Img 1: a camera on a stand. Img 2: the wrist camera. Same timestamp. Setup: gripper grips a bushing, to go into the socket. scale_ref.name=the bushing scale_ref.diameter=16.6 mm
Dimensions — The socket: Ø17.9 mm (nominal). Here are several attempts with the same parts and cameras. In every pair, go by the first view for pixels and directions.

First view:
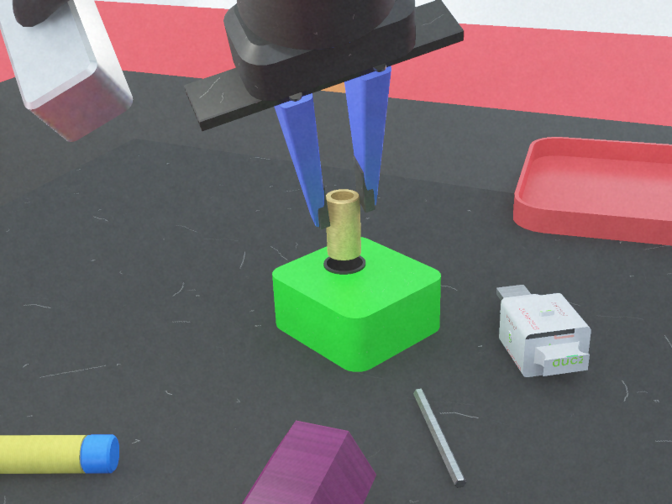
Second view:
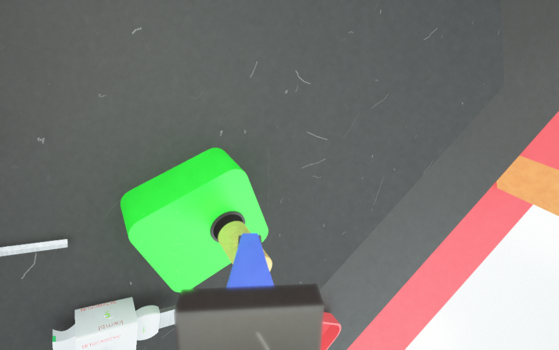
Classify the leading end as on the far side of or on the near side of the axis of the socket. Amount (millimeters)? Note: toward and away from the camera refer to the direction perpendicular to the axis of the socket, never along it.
near side, 0.1 mm
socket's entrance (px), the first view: (344, 262)
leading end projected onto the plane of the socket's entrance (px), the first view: (344, 262)
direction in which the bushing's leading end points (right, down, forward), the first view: [0.04, 0.89, 0.45]

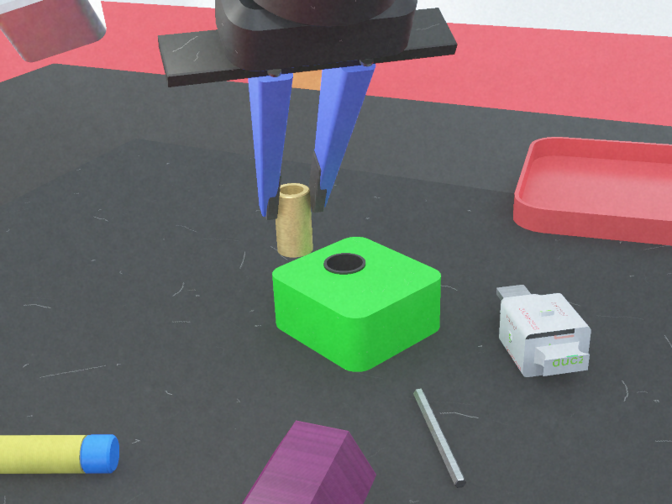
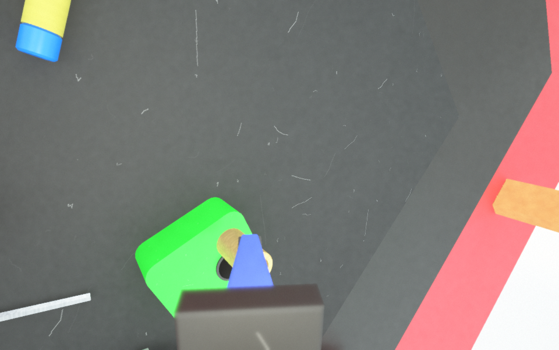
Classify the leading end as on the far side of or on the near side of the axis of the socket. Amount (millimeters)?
near side, 14.4 mm
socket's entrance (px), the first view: (344, 262)
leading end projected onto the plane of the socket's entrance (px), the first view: (297, 278)
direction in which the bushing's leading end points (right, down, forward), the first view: [0.04, 0.89, 0.45]

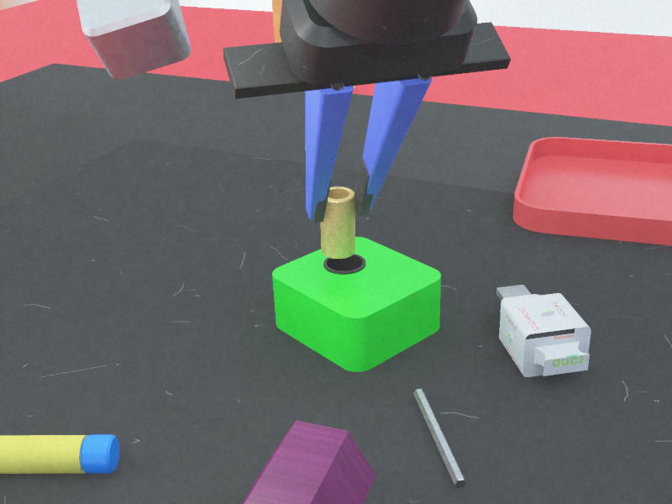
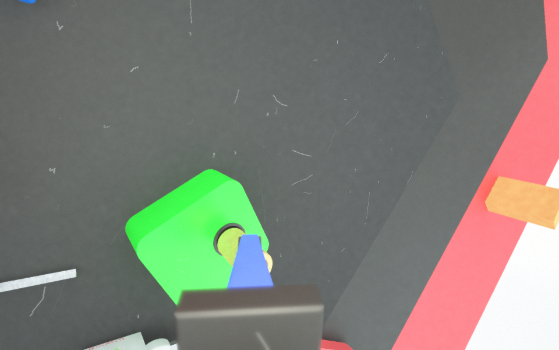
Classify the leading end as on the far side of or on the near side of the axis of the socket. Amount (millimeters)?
near side, 5.0 mm
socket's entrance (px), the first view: (344, 262)
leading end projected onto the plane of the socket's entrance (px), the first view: (339, 267)
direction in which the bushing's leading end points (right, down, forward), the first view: [0.01, 0.87, 0.49]
